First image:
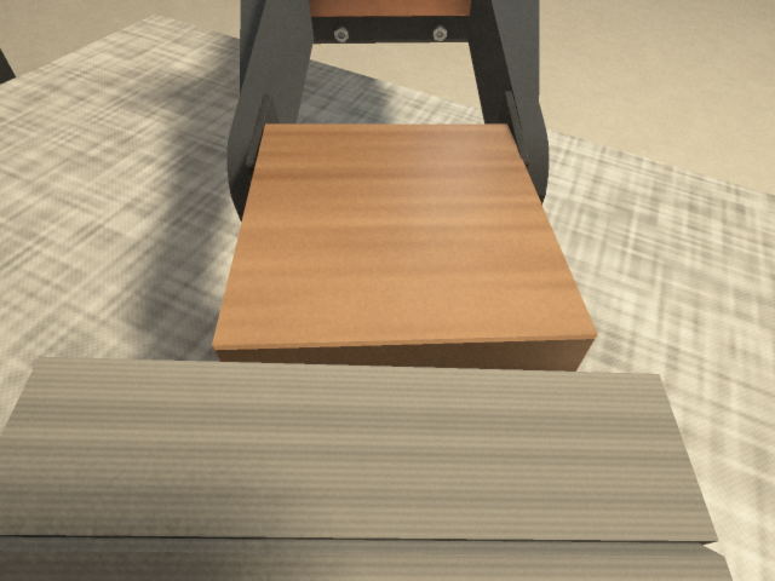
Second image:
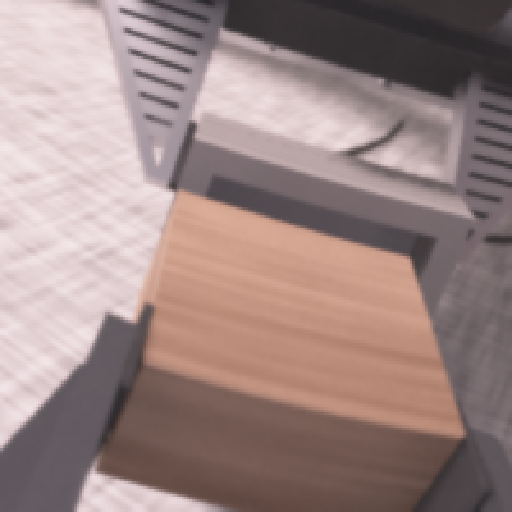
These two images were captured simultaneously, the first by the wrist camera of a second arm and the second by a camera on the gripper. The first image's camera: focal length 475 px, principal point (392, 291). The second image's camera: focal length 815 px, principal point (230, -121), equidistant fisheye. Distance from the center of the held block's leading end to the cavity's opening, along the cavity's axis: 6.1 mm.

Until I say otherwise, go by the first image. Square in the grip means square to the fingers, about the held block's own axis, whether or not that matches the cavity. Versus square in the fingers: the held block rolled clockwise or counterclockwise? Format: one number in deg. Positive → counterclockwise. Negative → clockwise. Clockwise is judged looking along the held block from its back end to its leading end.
+2
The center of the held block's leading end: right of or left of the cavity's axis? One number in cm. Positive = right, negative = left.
+0.62
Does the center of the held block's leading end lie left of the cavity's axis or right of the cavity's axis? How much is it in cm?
right, 0.62 cm
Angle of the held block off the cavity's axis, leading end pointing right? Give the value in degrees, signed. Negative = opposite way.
+3
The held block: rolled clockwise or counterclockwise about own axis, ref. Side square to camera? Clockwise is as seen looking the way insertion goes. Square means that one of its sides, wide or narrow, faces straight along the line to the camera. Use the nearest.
counterclockwise
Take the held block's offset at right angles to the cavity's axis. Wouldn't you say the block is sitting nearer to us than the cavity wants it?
No
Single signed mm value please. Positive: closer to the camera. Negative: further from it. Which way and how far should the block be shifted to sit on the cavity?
2.4
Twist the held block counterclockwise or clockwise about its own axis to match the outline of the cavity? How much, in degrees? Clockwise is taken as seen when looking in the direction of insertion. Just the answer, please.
counterclockwise, 2 degrees
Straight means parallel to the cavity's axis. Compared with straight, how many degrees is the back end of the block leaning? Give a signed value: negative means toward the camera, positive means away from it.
+7°
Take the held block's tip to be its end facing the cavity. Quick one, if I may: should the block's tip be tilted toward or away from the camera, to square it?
Away
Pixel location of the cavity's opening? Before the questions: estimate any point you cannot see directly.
(358, 431)
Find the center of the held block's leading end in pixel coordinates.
(404, 395)
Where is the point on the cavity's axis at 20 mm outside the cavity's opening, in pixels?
(364, 303)
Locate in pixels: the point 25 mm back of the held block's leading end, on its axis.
(394, 269)
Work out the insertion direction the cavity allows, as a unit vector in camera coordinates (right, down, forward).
[0.00, 0.81, -0.58]
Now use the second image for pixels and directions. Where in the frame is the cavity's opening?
(306, 263)
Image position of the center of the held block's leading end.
(274, 276)
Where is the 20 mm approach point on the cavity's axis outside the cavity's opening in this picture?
(310, 307)
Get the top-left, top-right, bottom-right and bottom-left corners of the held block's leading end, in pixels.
(179, 188), (409, 256), (359, 351), (140, 289)
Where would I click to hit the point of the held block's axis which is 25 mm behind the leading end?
(275, 352)
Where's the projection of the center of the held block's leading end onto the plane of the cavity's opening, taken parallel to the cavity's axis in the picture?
(273, 263)
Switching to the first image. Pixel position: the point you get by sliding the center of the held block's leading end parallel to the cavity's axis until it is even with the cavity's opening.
(405, 438)
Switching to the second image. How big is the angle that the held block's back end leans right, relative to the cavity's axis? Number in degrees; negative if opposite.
0
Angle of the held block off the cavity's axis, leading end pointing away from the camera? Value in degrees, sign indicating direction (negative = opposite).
-7
